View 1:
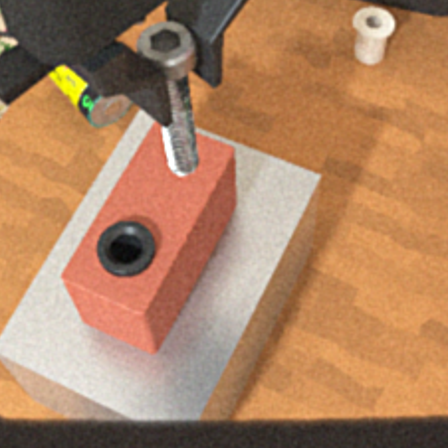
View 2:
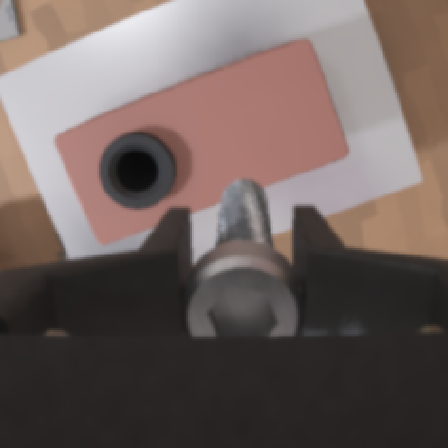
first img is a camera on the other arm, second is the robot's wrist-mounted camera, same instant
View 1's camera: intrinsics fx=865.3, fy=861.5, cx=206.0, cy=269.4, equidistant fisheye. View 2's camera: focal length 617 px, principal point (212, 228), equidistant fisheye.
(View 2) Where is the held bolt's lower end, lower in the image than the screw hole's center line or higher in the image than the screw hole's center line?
Lower

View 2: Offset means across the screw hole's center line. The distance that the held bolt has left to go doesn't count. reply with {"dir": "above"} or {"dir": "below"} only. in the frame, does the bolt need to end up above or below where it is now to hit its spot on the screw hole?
{"dir": "above"}

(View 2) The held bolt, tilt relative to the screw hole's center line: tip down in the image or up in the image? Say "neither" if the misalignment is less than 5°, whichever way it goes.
neither
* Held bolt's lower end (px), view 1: (183, 163)
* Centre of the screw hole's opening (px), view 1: (125, 245)
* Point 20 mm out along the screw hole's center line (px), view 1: (118, 222)
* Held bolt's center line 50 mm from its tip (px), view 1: (171, 85)
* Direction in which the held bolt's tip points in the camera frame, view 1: [0.06, 0.42, 0.91]
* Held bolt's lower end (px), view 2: (244, 200)
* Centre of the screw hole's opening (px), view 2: (135, 172)
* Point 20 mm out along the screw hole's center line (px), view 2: (124, 186)
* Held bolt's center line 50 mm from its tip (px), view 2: (243, 265)
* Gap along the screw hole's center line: 28 mm
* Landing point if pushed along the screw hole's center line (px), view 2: (243, 178)
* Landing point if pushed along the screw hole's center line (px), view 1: (188, 198)

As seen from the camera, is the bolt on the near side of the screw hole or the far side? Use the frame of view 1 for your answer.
far

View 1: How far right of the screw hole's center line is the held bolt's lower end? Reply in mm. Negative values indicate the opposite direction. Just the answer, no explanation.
29

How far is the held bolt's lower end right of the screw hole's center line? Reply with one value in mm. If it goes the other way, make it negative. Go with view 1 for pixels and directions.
29
